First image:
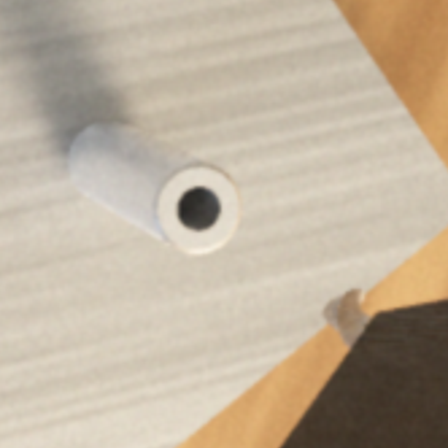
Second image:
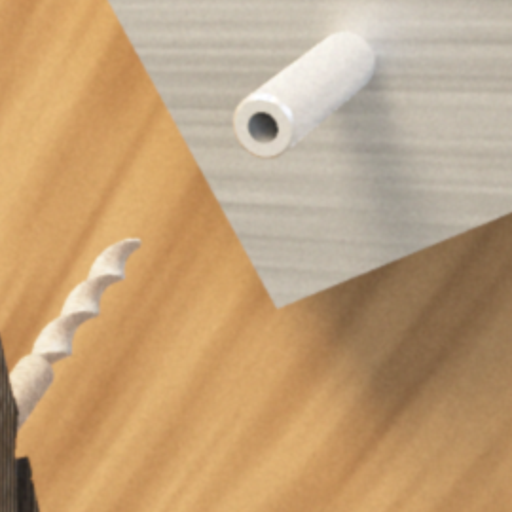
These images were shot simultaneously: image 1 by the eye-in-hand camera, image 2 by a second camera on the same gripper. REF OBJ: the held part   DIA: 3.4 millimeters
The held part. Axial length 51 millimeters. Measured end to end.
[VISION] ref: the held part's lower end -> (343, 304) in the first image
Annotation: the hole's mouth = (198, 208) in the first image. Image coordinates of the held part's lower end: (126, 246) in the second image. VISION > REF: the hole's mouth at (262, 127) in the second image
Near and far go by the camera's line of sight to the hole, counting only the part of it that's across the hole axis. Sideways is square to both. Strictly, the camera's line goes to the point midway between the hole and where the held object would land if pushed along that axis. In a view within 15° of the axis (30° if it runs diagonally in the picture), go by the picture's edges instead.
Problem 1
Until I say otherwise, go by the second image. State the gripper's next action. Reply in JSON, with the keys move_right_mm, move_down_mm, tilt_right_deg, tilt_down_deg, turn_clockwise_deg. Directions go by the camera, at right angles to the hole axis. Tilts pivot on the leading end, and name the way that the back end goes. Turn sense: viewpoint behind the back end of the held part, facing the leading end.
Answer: {"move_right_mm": -1.6, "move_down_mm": 0.4, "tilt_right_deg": -10, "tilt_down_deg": 0, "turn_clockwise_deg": 0}
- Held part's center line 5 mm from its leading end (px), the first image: (356, 319)
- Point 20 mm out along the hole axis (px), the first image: (274, 248)
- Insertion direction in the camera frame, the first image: [-0.47, -0.20, 0.86]
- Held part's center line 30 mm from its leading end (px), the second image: (29, 381)
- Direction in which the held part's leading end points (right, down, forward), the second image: [0.30, -0.44, 0.85]
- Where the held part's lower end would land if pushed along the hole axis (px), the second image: (275, 126)
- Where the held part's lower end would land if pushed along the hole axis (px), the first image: (180, 215)
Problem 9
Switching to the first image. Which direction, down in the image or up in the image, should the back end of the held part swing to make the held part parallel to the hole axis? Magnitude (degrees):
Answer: Up, 5 degrees
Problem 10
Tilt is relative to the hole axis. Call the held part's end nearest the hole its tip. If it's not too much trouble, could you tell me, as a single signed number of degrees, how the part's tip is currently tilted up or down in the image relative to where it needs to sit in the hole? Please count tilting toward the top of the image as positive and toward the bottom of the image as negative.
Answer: +5°
